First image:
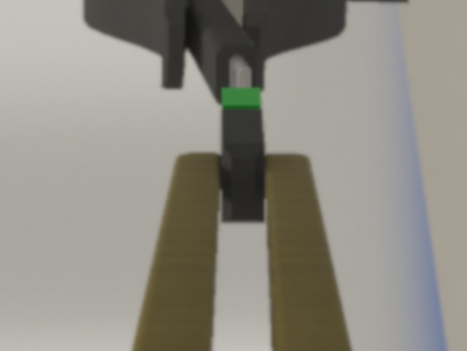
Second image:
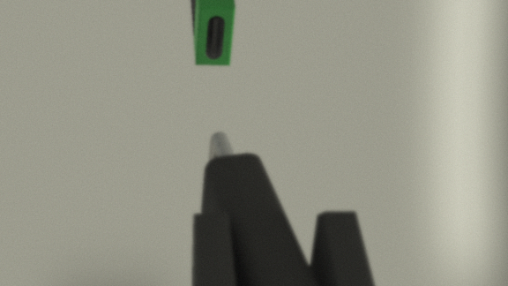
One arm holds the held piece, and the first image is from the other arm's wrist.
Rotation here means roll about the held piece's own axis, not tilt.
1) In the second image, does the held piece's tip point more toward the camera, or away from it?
away

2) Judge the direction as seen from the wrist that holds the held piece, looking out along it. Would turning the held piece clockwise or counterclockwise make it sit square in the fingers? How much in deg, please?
counterclockwise, 2°

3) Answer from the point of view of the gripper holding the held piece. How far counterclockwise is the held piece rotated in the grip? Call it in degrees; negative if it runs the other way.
-2

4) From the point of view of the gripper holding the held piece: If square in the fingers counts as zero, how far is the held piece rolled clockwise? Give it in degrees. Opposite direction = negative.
2
